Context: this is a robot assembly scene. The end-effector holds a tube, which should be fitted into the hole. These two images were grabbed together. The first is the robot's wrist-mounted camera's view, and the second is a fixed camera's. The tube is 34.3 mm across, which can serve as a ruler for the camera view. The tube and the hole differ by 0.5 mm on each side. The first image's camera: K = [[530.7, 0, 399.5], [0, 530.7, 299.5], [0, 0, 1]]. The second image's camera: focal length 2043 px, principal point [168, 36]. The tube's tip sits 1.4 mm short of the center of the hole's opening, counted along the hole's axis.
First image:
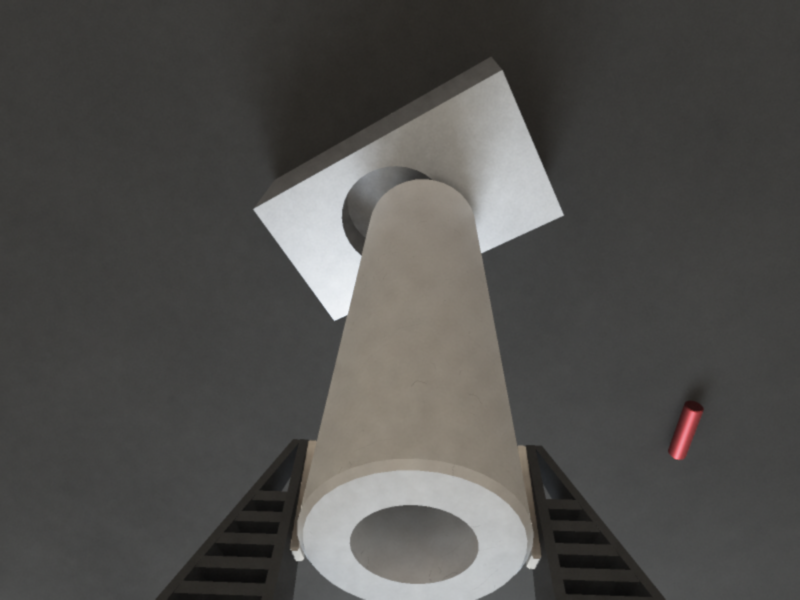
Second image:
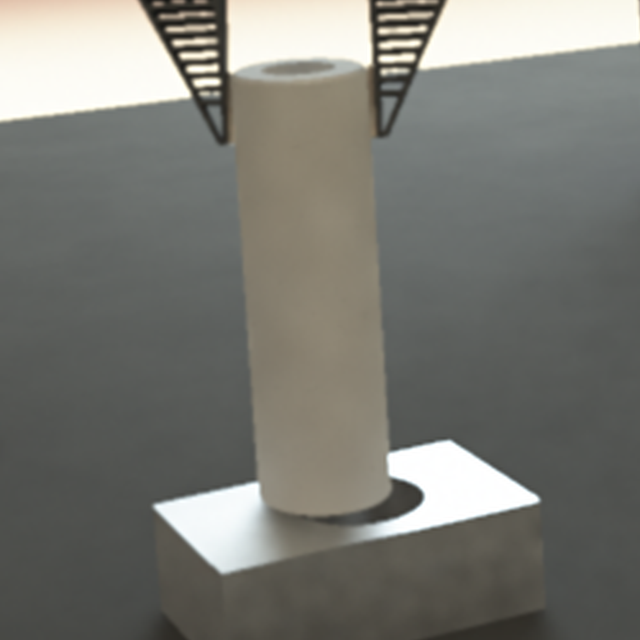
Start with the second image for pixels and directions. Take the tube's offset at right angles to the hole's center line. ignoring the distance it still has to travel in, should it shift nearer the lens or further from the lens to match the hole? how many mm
nearer the lens, 3.8 mm

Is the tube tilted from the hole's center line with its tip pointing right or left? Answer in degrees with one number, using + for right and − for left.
0

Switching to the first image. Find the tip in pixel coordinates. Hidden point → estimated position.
[422, 230]

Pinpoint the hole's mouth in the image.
[396, 220]

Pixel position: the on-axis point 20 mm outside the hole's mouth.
[392, 247]

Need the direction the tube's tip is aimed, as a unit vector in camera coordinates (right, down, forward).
[0.05, -0.52, 0.85]

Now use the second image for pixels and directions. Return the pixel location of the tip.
[324, 489]

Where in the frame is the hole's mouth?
[357, 498]

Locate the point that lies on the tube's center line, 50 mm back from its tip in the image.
[313, 303]

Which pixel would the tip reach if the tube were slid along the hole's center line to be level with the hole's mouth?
[325, 494]

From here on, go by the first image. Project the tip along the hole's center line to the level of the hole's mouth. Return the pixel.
[422, 229]
